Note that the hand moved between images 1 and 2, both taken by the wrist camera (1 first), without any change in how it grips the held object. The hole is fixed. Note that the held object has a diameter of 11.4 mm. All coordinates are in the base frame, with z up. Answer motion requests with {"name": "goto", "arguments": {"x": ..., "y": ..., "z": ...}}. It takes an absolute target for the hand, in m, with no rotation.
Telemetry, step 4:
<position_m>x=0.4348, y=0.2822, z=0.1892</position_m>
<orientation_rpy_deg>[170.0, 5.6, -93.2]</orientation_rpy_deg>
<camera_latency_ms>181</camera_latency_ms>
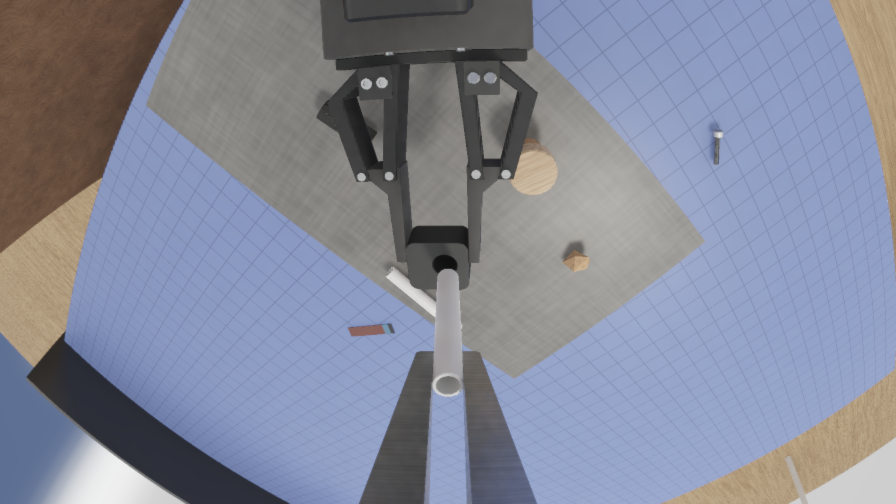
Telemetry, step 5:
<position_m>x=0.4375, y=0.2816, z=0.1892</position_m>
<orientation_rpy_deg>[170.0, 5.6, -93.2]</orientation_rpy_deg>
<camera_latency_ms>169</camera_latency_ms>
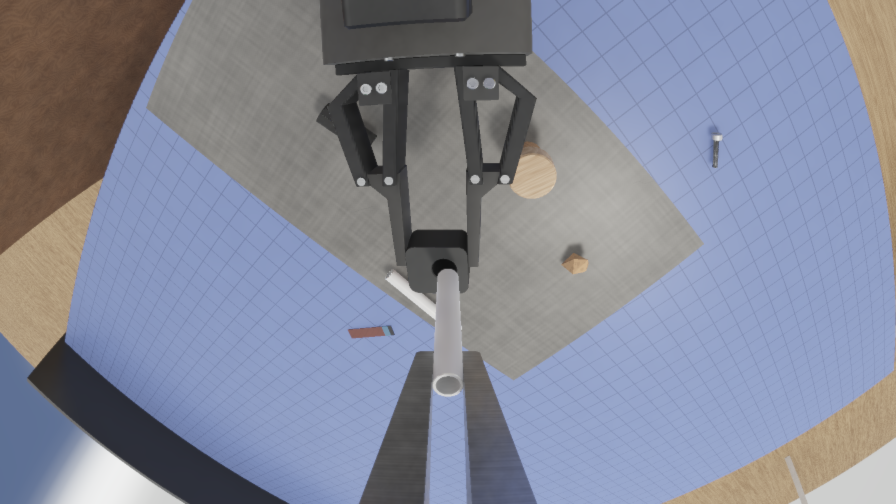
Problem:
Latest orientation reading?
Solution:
[170.0, 5.6, -93.2]
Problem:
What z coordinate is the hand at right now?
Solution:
0.1892 m
